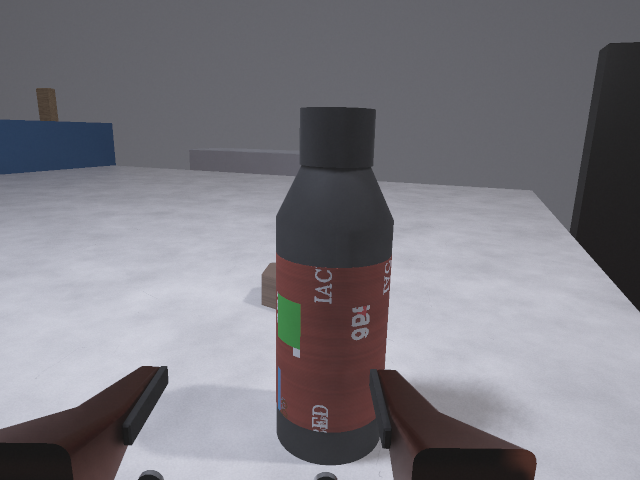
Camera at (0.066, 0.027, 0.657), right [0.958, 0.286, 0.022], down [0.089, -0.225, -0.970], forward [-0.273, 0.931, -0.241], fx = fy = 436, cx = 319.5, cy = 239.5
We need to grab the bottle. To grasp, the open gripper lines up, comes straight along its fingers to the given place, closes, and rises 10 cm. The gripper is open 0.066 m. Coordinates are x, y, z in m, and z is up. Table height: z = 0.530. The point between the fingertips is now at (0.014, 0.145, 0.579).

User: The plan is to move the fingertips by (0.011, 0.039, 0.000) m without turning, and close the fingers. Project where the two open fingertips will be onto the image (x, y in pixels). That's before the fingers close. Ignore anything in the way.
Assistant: (251, 329) and (414, 331)

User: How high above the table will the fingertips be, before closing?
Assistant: 0.049 m

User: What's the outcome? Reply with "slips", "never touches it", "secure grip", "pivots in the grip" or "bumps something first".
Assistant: secure grip

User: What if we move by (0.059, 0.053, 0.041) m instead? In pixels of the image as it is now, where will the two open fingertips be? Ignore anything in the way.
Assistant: (380, 233) and (552, 236)
